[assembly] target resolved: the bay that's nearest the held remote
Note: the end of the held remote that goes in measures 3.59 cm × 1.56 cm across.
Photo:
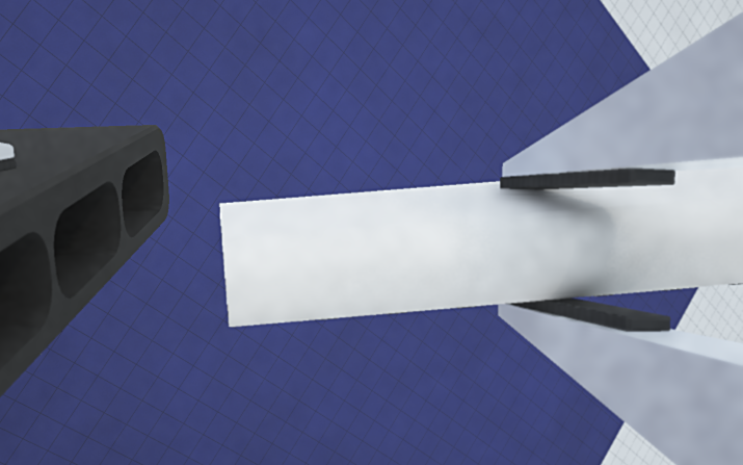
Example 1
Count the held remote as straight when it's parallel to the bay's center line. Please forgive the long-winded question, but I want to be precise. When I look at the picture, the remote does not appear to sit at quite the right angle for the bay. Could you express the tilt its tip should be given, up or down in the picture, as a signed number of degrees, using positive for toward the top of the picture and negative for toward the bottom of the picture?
+4°

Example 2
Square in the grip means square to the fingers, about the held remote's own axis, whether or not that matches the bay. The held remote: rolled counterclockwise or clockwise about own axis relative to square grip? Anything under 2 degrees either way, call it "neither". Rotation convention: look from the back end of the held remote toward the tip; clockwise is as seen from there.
counterclockwise

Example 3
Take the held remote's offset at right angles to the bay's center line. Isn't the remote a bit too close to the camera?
Yes

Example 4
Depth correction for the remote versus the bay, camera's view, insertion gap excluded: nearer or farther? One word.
farther

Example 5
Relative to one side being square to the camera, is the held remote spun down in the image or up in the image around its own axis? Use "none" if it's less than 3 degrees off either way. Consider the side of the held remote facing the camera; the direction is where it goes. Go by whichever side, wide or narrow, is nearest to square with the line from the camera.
down

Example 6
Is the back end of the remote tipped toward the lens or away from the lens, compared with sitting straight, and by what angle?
Away from the lens, 10°

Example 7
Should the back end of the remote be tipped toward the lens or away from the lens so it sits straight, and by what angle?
Toward the lens, 10°

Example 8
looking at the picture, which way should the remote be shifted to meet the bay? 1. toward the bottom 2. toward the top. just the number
2

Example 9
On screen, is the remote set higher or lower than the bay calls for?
lower

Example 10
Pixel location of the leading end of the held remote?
(223, 259)

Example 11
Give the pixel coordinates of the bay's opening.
(91, 235)

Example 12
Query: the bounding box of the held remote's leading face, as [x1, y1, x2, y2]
[219, 204, 229, 325]

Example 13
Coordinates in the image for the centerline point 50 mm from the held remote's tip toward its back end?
(493, 237)

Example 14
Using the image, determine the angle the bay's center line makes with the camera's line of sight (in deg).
70 degrees

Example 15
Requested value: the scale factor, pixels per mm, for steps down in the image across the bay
5.1

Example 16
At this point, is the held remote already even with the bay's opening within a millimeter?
no

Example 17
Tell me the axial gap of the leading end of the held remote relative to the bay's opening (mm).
27.3 mm

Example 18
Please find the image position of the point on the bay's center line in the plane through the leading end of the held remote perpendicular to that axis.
(228, 234)

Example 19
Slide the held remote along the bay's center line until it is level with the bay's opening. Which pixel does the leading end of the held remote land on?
(80, 260)

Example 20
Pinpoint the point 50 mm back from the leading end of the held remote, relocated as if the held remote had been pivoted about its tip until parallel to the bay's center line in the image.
(508, 259)
